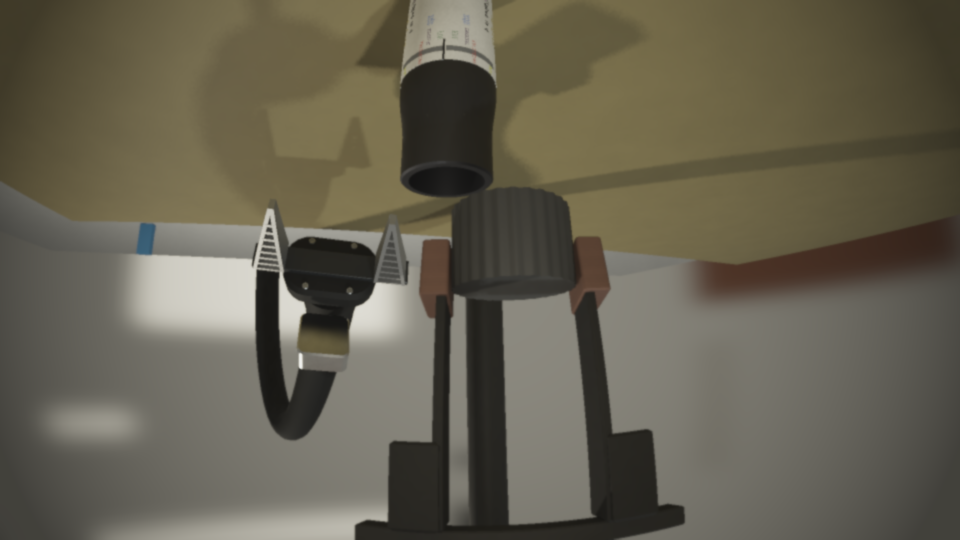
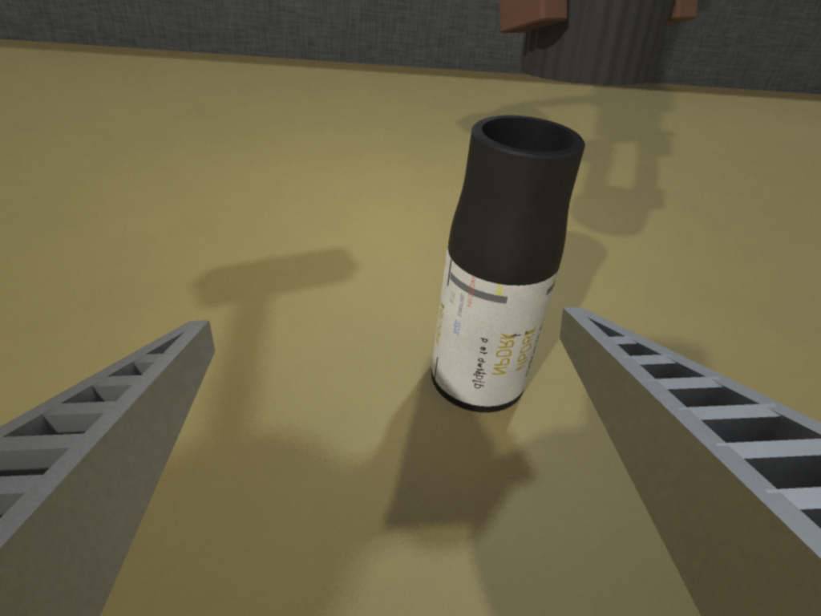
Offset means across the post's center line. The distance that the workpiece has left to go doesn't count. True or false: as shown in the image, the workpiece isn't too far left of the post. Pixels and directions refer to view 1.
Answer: True
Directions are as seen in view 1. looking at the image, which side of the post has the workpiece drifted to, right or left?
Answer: right
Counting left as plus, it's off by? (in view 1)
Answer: -22.9 mm
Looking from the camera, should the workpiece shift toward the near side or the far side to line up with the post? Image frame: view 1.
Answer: Far side
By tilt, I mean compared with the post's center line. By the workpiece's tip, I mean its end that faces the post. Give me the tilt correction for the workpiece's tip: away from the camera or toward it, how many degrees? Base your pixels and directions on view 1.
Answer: Toward the camera, 6°
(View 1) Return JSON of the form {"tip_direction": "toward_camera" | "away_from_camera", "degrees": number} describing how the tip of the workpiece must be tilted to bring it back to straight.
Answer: {"tip_direction": "toward_camera", "degrees": 6}
